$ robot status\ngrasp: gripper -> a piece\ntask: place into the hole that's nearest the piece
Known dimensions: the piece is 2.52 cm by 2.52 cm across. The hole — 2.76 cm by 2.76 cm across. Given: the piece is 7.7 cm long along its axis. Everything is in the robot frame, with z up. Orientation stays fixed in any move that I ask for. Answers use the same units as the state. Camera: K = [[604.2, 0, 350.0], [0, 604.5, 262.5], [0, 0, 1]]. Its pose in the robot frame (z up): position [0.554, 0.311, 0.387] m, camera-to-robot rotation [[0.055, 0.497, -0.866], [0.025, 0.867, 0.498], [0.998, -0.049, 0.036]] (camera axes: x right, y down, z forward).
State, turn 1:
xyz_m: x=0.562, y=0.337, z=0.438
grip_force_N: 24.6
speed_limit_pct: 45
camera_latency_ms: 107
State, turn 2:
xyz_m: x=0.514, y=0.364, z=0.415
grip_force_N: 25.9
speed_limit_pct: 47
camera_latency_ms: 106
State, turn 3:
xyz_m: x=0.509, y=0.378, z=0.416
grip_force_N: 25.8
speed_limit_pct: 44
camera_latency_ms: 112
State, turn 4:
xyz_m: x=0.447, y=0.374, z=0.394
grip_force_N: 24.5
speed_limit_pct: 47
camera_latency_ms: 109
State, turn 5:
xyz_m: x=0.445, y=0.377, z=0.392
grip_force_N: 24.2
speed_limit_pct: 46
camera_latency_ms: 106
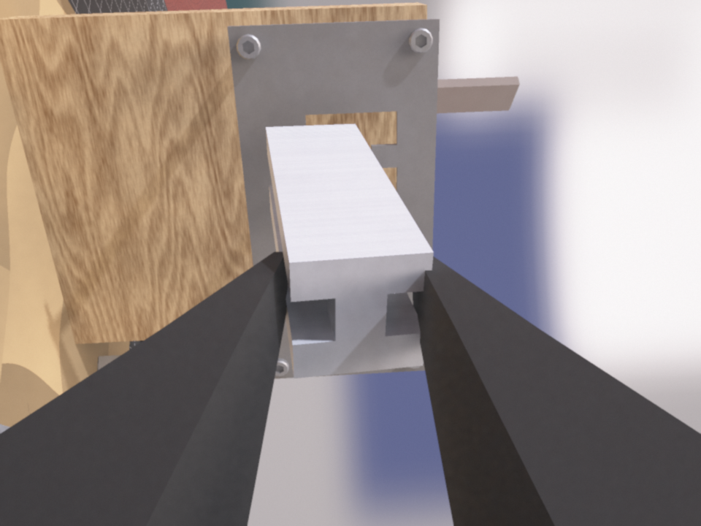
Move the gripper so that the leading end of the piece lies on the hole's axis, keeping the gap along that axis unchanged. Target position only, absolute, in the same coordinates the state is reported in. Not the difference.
x=0.445, y=0.378, z=0.405
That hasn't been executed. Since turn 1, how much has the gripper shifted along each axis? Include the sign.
x=-0.117, y=0.040, z=-0.046
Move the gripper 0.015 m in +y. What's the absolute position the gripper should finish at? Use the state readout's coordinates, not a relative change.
x=0.445, y=0.392, z=0.392
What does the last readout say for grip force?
24.2 N
